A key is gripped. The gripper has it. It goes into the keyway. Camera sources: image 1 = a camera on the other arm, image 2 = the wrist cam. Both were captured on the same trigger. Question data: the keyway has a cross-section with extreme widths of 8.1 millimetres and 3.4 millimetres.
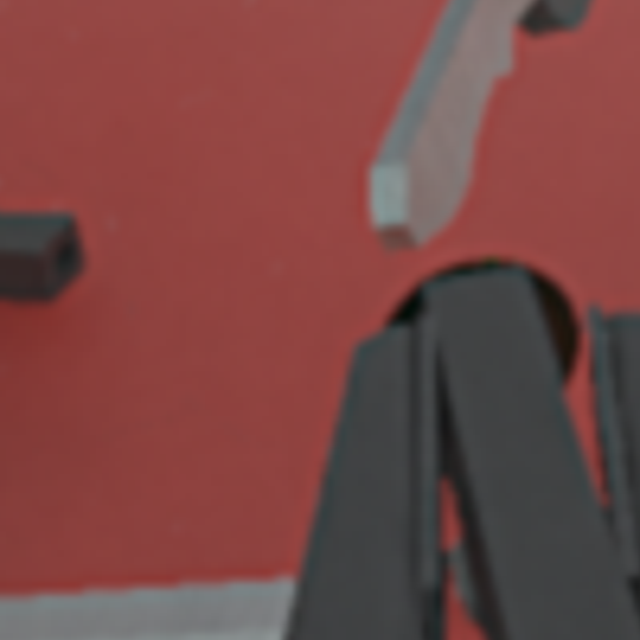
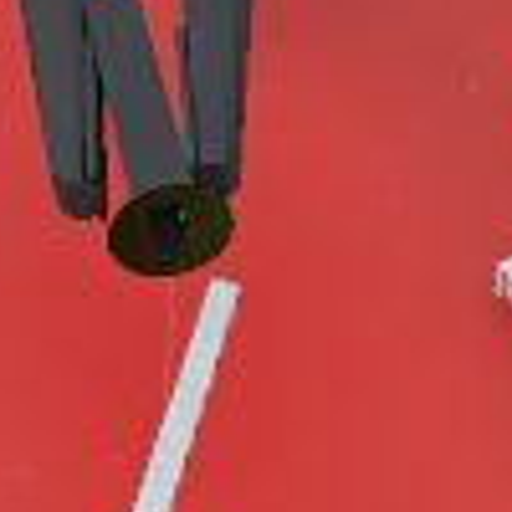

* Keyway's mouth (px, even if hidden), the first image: [479, 350]

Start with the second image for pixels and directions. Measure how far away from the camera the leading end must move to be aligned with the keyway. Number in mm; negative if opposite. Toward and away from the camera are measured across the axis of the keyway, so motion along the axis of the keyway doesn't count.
1.8

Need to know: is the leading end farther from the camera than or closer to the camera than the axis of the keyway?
Closer
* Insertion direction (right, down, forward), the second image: [-0.10, -0.62, 0.78]

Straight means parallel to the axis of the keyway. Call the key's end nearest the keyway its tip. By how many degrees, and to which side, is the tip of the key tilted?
24° to the right
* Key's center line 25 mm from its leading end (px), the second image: [161, 487]
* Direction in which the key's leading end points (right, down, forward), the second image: [0.33, -0.58, 0.74]

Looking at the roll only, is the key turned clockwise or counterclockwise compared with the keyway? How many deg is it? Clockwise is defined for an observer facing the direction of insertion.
Clockwise, 17°
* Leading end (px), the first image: [396, 237]
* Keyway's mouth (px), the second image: [170, 231]
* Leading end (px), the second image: [226, 287]

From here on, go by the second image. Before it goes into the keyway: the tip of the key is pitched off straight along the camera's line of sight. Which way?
Away from the lens
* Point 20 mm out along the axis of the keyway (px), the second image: [209, 381]
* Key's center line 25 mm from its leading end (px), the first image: [484, 27]

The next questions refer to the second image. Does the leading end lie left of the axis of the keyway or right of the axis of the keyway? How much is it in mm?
Right, 3.9 mm

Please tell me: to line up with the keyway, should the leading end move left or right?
Left
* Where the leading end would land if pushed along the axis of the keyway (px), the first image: [418, 334]
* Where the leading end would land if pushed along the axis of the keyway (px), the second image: [204, 210]
